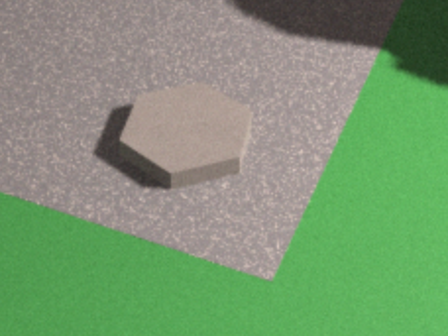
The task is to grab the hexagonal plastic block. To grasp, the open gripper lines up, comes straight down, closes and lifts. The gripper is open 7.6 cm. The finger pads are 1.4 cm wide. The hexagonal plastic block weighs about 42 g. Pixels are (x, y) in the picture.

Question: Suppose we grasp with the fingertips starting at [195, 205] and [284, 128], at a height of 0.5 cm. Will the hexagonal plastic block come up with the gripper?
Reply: No
